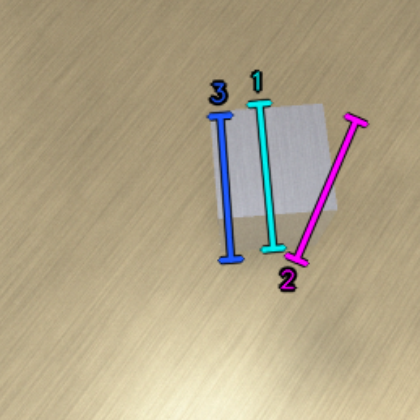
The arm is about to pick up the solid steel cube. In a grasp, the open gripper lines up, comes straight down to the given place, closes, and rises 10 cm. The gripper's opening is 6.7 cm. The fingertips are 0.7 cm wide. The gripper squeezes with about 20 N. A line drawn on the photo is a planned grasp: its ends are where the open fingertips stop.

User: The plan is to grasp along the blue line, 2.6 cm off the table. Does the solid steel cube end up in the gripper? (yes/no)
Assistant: yes
